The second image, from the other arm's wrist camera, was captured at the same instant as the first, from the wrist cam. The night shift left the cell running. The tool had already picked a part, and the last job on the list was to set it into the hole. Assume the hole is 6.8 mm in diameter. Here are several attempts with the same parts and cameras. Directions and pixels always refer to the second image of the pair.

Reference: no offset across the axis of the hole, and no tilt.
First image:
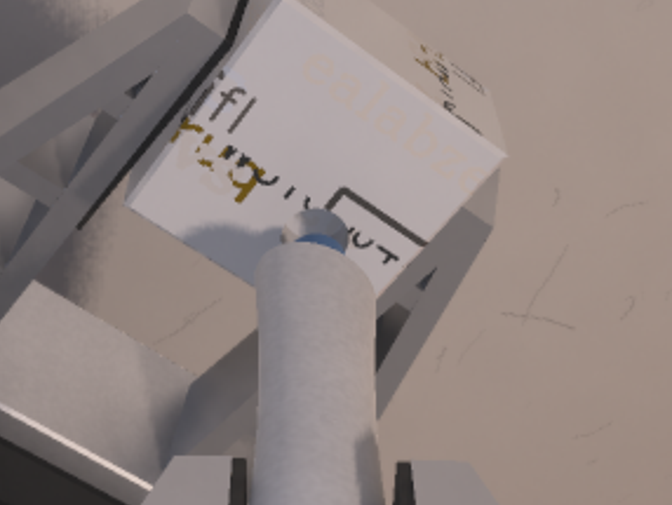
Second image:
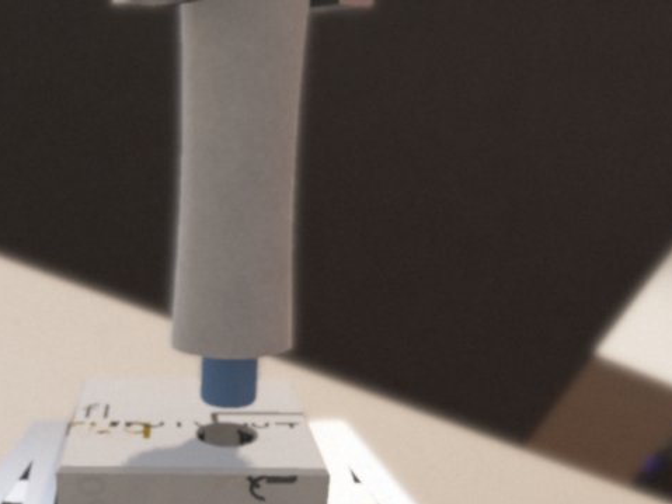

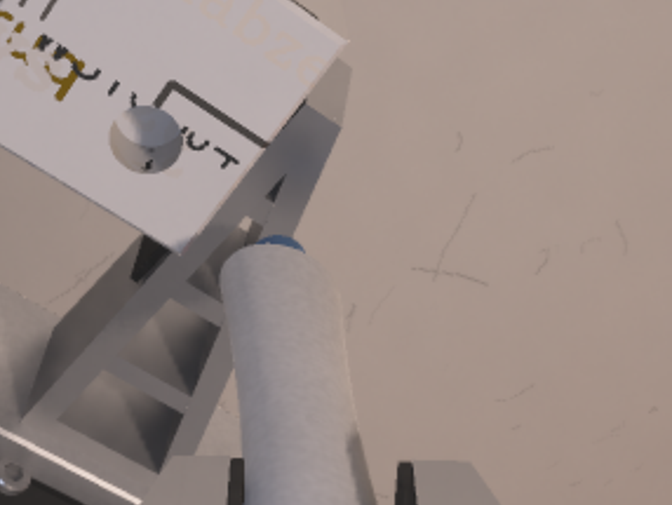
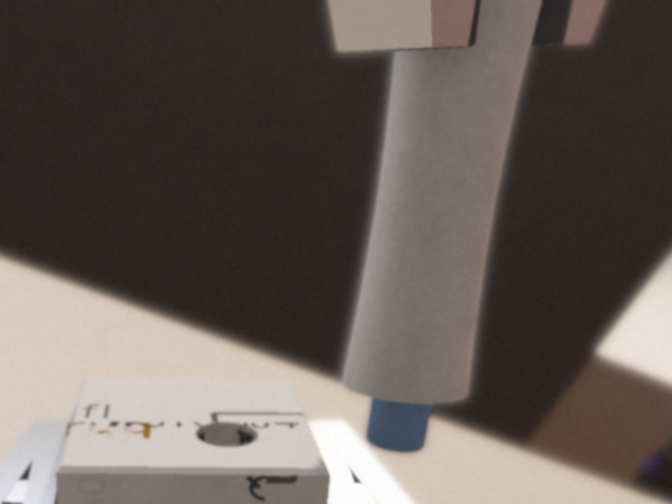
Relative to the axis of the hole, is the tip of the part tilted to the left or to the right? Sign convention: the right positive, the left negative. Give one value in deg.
-2
